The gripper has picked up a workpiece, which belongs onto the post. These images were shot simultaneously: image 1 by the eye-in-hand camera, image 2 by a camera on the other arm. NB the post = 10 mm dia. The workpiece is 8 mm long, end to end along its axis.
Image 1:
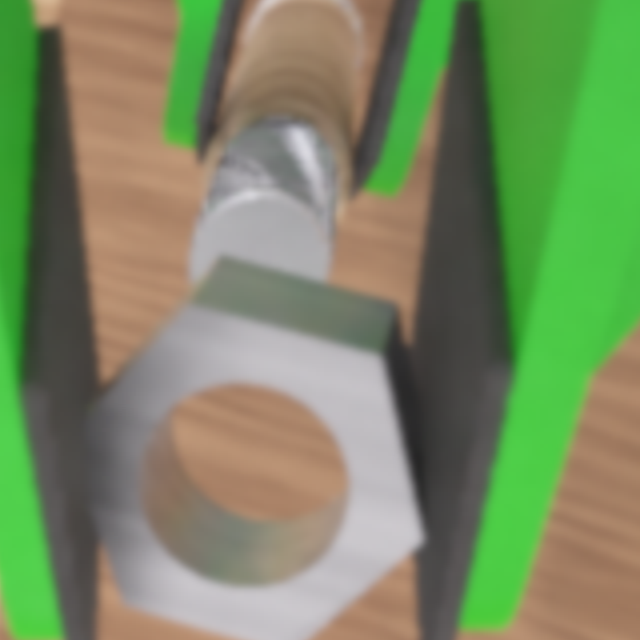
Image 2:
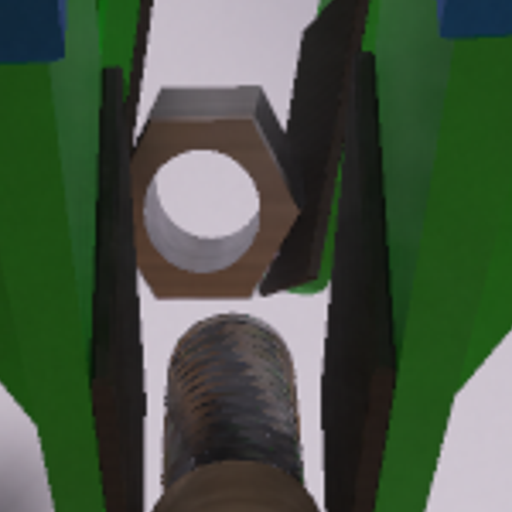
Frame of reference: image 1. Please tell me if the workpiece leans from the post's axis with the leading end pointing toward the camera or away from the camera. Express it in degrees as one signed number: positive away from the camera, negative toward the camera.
-0.9
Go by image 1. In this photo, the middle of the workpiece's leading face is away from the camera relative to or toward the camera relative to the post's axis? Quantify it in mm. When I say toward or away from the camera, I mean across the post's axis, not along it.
Toward, 0.6 mm
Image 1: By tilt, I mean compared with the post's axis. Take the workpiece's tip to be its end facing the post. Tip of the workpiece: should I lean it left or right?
Left.
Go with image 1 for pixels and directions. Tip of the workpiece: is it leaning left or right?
Right.
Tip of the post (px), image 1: (258, 268)
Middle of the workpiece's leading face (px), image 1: (269, 426)
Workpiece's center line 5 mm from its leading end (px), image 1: (254, 462)
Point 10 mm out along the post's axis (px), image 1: (249, 314)
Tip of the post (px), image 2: (230, 373)
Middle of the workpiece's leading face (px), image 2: (201, 213)
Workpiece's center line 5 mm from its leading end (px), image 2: (207, 193)
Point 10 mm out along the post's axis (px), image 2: (228, 315)
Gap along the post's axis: 29.6 mm
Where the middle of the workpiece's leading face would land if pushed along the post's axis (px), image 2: (200, 364)
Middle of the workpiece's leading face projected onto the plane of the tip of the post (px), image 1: (294, 264)
